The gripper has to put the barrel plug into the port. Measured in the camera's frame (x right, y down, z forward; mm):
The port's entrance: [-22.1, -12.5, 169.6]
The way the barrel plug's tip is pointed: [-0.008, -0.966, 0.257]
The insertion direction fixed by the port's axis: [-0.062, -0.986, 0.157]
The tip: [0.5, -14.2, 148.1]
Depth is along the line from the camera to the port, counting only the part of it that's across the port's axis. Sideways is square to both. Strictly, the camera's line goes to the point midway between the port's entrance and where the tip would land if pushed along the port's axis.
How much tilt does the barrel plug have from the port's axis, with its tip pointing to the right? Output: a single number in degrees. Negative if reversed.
3

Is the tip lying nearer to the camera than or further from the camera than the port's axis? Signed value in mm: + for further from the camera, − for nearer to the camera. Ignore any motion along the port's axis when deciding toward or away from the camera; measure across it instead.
-23

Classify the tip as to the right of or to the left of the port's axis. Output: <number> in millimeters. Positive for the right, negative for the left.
21

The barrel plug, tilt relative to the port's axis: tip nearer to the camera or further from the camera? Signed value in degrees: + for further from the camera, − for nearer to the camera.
6
